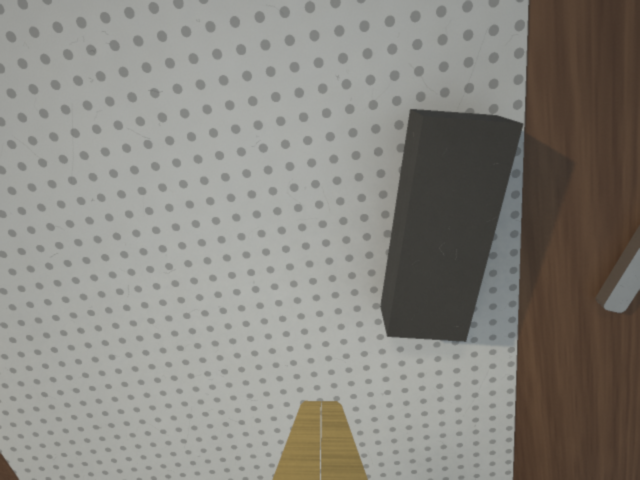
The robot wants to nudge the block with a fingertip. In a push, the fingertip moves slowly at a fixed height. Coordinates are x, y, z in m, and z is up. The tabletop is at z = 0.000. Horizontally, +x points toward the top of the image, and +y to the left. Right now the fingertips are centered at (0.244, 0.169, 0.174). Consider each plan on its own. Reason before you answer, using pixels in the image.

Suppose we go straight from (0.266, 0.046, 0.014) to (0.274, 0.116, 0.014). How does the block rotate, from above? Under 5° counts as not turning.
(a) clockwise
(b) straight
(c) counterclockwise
Center of mass: (439, 230)
Path: (533, 166) to (415, 152)
Looking along the push, its line passes 0.045 m right of the center of mass.
Pushing on the right turns it counterclockwise.
Answer: c

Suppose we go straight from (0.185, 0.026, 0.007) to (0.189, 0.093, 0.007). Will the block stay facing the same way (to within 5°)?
Center of mass: (439, 230)
Path: (532, 282) to (435, 275)
Looking along the push, its line passes 0.037 m left of the center of mass.
Pushing on the left turns it clockwise.
Answer: No.
